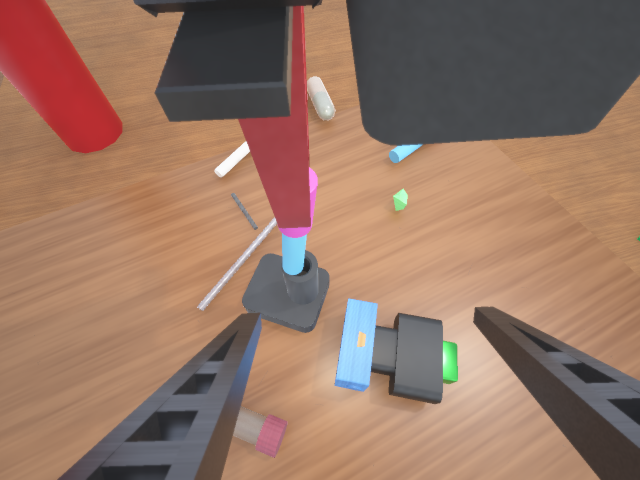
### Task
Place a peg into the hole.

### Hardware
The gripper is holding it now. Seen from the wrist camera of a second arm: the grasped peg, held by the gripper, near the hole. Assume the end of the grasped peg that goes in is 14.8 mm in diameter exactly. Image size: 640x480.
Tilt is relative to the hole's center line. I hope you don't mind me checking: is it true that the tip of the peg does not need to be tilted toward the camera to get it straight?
No
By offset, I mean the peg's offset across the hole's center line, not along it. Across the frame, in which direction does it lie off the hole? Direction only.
left
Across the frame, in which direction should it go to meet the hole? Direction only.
right
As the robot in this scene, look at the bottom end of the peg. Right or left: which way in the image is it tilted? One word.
left
